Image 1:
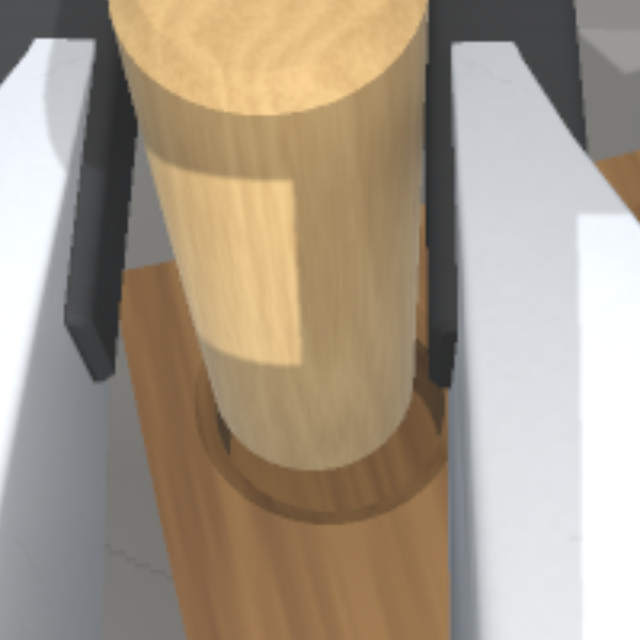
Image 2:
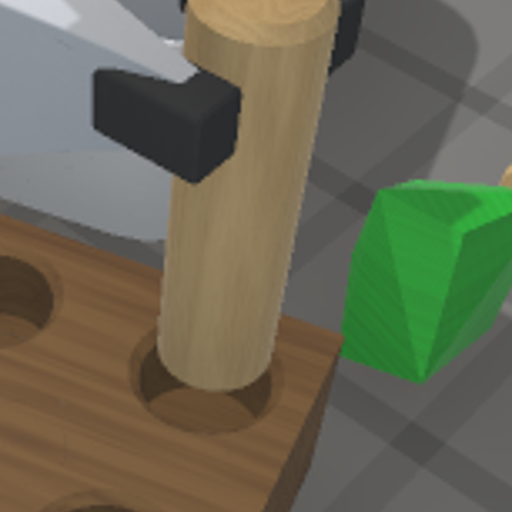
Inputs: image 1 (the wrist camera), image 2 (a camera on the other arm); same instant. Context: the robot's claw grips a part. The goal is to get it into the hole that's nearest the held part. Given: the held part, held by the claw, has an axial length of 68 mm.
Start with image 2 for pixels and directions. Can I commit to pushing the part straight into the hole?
Yes. It's lined up and straight, so slide it straight in.
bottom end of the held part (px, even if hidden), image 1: [314, 383]
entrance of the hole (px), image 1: [329, 397]
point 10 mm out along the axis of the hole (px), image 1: [325, 360]
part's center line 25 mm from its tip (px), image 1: [301, 275]
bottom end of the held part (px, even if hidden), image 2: [213, 353]
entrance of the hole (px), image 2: [206, 372]
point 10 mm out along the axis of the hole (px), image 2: [212, 332]
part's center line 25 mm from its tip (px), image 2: [229, 243]
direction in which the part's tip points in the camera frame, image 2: [-0.07, 0.58, 0.81]
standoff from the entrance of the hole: 3.7 mm
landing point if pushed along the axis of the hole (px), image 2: [211, 368]
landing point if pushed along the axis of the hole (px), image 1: [315, 396]
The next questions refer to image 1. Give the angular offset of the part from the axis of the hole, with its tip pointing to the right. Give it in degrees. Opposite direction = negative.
0
